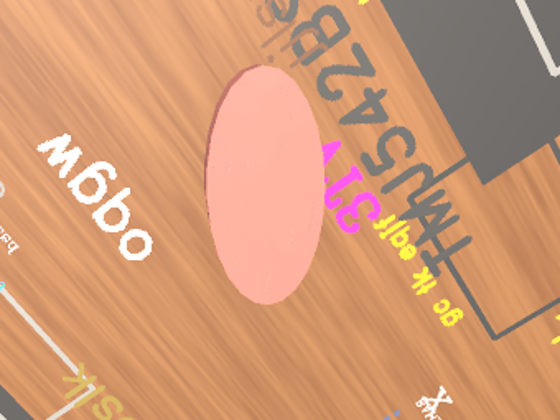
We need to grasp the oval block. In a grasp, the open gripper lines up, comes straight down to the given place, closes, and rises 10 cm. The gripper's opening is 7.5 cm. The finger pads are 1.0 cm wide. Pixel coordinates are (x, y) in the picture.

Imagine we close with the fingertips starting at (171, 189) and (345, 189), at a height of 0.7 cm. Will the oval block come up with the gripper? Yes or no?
Yes
